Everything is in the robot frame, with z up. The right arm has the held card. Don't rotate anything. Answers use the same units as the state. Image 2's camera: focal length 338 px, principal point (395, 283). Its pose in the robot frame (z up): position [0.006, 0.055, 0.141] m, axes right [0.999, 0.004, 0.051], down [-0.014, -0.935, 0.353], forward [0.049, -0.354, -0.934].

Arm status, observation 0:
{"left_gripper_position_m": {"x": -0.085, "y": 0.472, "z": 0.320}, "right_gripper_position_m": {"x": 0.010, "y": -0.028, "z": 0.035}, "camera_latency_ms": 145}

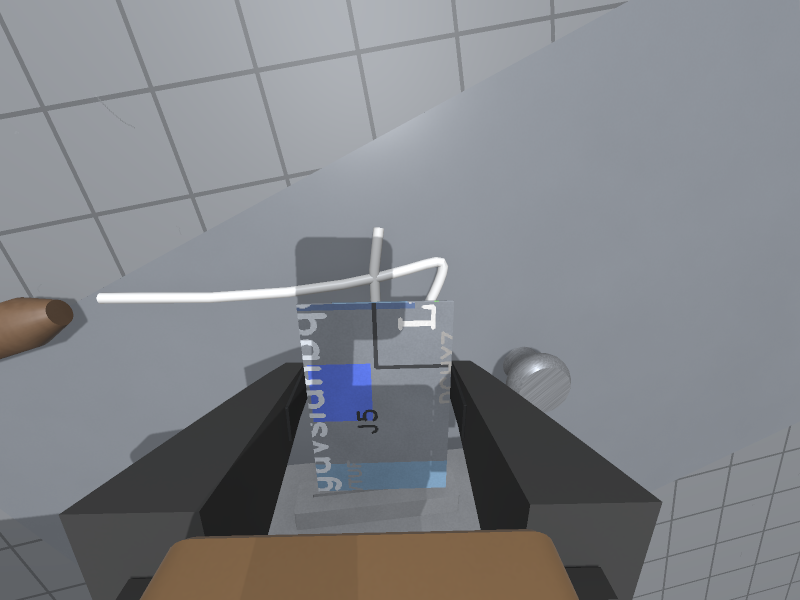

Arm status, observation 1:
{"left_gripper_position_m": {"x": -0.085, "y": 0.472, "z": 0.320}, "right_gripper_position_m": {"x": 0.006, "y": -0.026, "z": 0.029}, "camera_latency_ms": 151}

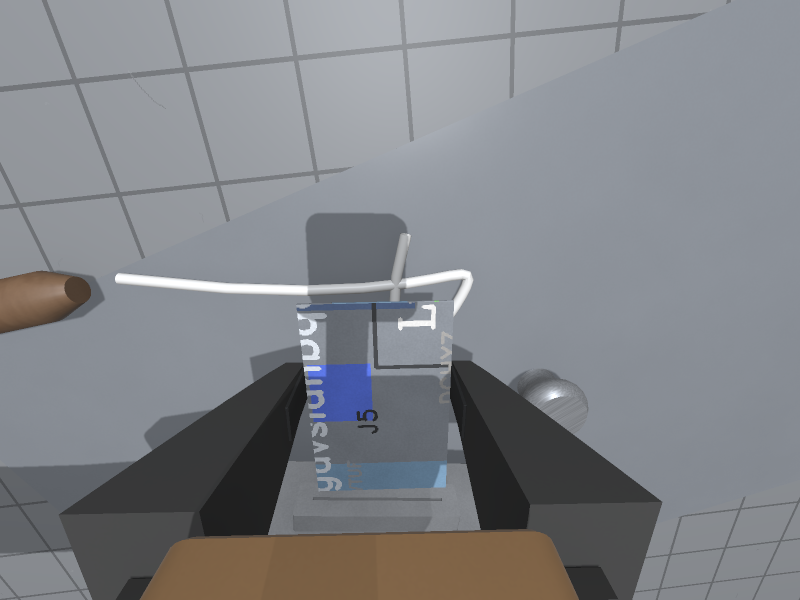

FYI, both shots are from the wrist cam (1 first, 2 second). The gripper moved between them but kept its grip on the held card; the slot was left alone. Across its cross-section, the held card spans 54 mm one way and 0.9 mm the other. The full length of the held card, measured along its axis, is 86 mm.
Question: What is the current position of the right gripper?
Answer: {"x": 0.006, "y": -0.026, "z": 0.029}
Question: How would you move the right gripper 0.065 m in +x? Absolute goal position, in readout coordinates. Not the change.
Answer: {"x": 0.071, "y": -0.026, "z": 0.029}
